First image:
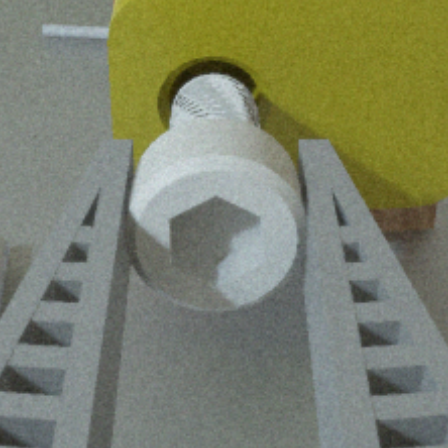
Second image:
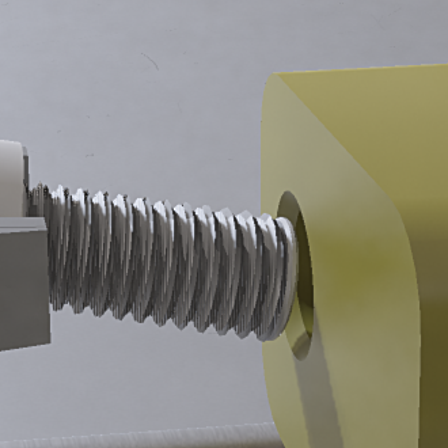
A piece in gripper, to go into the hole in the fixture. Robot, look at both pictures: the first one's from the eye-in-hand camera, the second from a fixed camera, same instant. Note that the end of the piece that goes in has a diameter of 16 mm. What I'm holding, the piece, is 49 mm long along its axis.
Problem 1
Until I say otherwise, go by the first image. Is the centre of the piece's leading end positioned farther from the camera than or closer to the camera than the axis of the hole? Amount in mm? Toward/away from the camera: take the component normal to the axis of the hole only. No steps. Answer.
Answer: farther, 0.5 mm
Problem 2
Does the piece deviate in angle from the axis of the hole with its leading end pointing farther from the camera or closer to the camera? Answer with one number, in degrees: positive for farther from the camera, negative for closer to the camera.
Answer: 12
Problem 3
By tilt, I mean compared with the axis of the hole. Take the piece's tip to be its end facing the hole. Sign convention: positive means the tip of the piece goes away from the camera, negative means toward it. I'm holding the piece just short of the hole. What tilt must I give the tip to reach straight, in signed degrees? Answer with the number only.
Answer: -12
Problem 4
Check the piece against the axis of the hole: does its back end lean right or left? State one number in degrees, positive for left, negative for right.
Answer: 0
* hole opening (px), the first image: (214, 105)
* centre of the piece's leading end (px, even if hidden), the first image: (214, 112)
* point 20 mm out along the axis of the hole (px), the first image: (213, 168)
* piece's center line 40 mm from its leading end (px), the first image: (215, 210)
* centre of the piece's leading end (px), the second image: (280, 279)
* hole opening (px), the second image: (293, 275)
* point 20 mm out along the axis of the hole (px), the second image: (130, 282)
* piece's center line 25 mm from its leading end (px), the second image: (80, 251)
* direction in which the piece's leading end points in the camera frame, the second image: [0.99, 0.14, -0.01]
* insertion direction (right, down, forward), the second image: [1.00, -0.05, -0.07]
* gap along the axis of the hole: 1.6 mm
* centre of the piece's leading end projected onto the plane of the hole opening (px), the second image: (293, 279)
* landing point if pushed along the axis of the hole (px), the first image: (214, 107)
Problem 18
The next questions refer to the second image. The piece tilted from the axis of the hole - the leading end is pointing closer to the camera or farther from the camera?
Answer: farther
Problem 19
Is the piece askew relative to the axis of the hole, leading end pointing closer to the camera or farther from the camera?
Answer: farther
